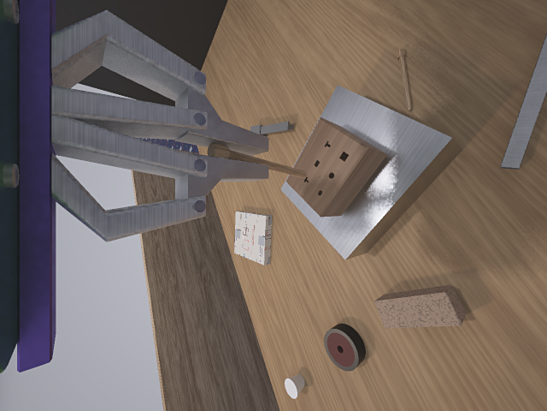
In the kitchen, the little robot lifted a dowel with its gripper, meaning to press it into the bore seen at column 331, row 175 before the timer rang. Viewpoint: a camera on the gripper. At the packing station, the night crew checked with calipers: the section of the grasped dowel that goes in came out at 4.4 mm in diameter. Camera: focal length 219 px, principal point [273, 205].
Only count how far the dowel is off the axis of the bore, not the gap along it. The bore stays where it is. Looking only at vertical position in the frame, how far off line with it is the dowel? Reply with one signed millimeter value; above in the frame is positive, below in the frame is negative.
-2.4 mm
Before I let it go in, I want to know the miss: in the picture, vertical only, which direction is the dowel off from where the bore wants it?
Down
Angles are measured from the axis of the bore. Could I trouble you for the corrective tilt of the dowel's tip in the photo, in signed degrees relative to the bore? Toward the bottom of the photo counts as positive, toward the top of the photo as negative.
-4°
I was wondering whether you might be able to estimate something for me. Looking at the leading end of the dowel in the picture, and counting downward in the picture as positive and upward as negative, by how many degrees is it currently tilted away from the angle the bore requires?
+4°
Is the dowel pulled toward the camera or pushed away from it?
pulled
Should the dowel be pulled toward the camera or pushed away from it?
pushed
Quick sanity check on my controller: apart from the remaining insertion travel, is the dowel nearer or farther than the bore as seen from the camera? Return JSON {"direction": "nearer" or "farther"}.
{"direction": "nearer"}
